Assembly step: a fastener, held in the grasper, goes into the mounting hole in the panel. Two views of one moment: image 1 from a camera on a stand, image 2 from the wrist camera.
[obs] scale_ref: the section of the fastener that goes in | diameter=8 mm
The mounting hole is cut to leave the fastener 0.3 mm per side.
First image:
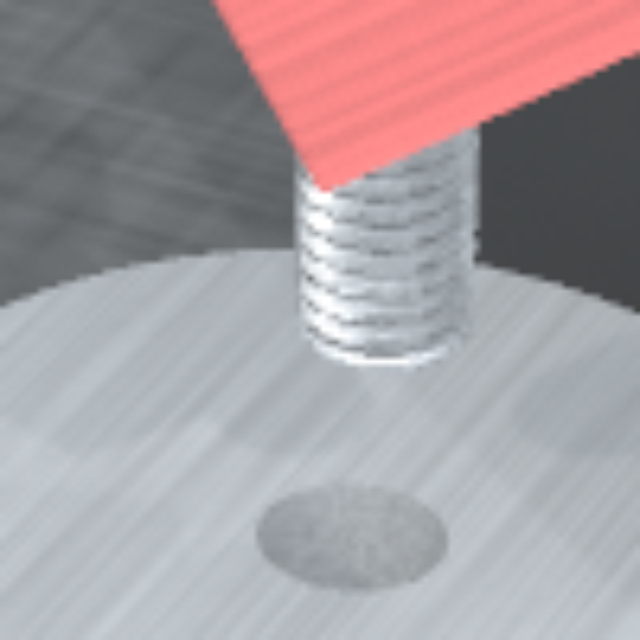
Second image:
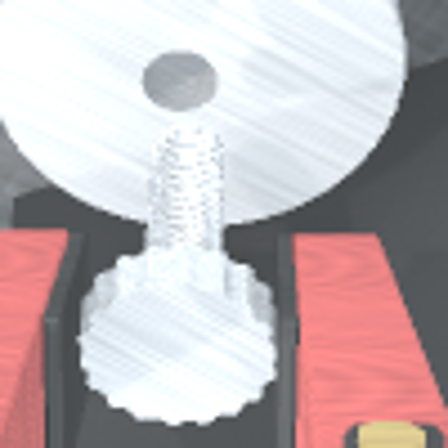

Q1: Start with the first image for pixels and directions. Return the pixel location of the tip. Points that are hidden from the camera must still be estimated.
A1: [384, 323]
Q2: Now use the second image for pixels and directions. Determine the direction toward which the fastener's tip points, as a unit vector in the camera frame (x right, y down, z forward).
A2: [0.02, -0.70, 0.72]
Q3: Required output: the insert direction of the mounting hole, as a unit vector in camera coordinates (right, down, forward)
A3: [-0.02, -0.73, 0.69]
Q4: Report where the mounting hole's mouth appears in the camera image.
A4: [180, 81]
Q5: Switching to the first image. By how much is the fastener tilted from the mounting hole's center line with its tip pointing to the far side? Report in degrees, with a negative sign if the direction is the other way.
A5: 3
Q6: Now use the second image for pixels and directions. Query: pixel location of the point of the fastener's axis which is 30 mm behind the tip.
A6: [178, 347]
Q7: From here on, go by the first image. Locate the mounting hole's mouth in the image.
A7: [352, 536]
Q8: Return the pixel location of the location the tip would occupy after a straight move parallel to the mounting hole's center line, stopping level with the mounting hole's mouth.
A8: [373, 525]
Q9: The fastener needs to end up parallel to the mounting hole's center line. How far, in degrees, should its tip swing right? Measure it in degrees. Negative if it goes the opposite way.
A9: -2
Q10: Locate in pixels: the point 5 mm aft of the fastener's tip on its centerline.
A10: [385, 228]
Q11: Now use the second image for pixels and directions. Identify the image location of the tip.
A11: [188, 151]
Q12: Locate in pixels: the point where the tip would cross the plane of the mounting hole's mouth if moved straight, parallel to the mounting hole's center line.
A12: [187, 88]
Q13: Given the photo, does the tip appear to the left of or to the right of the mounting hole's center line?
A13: right
